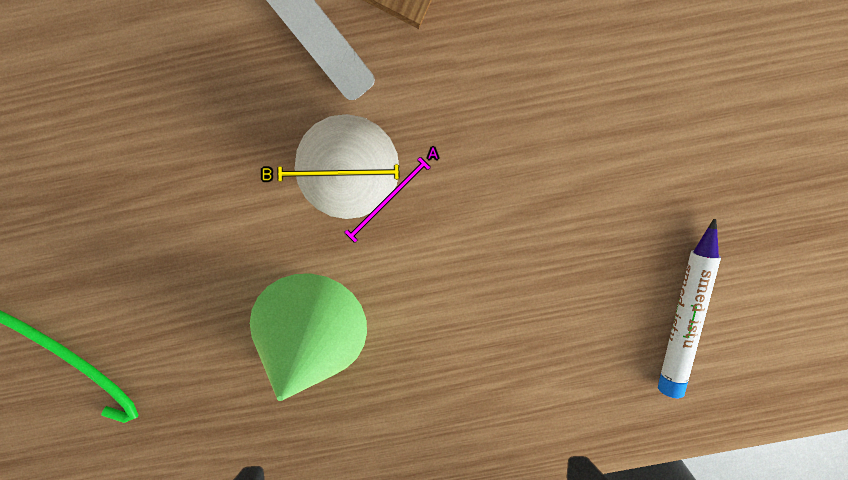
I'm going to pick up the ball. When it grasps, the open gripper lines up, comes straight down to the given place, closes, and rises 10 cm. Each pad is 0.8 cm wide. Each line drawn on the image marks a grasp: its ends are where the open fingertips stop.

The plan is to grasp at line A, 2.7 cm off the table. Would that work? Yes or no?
No
